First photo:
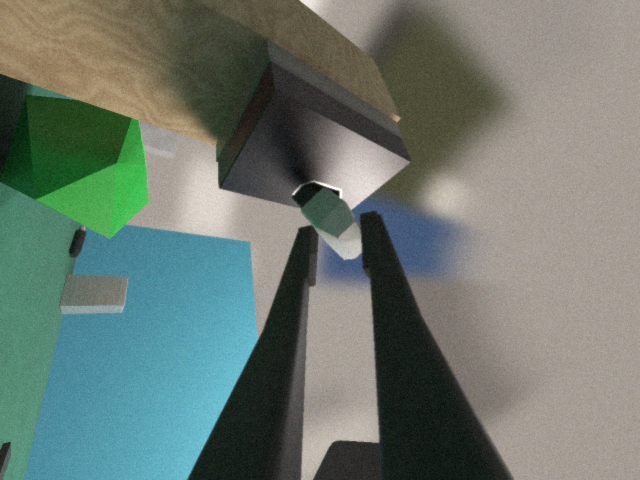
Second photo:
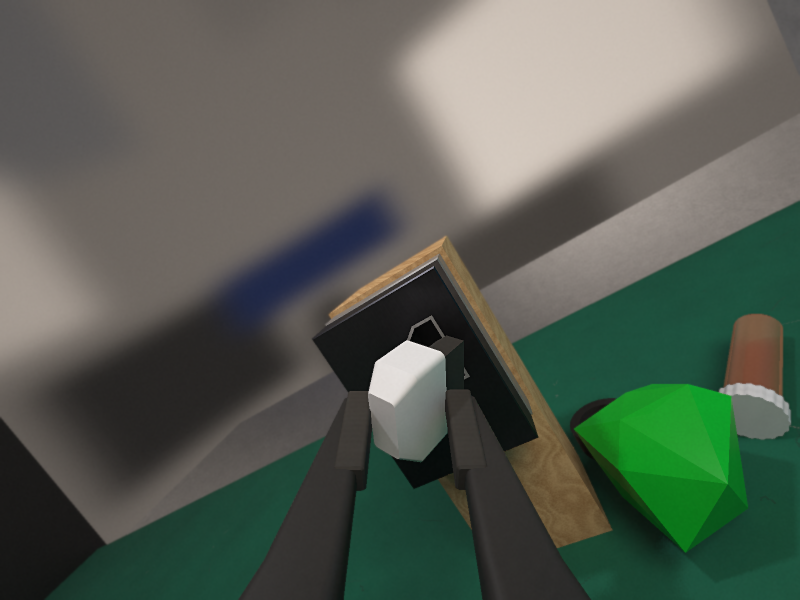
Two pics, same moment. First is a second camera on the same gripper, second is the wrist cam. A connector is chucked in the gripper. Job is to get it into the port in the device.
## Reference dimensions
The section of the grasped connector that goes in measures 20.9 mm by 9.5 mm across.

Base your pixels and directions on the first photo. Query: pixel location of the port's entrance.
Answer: (320, 192)
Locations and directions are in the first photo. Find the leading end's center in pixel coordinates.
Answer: (310, 203)
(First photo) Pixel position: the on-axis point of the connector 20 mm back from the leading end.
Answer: (337, 226)
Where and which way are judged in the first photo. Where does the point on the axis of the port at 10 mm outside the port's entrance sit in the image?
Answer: (324, 211)
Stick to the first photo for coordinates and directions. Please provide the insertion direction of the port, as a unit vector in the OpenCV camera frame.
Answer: [-0.19, -0.88, 0.44]
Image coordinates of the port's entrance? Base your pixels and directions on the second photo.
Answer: (434, 354)
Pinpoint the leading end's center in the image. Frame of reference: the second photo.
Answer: (450, 366)
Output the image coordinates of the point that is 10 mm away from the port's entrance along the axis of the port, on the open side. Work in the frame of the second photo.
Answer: (432, 368)
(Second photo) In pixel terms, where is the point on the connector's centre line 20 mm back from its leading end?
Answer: (410, 402)
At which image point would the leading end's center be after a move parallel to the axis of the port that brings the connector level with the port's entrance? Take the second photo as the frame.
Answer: (451, 359)
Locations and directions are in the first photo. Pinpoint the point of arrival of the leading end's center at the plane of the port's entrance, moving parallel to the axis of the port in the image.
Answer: (309, 195)
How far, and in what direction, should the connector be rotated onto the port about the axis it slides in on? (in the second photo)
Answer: 32 degrees counterclockwise
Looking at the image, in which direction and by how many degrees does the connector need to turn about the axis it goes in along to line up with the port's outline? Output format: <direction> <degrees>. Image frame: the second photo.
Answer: counterclockwise 32
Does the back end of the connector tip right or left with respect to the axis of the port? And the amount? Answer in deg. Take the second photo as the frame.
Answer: 28 deg left
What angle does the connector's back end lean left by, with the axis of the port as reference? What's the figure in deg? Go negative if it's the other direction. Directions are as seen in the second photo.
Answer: 28
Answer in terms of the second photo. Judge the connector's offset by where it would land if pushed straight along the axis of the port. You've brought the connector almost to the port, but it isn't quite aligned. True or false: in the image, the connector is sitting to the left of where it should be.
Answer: False
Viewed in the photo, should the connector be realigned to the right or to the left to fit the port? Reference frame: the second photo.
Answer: Left
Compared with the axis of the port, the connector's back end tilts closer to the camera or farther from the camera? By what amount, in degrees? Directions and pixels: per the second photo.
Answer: 14 deg farther
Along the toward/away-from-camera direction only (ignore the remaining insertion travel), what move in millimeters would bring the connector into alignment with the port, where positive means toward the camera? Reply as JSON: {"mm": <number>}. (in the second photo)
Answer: {"mm": 0.9}
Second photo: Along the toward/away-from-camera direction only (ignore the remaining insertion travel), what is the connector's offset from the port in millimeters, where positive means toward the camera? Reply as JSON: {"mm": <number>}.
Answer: {"mm": -0.9}
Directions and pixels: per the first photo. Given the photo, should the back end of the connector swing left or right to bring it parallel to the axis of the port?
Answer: left
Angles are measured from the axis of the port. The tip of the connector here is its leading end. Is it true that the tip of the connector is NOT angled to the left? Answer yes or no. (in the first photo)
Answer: no
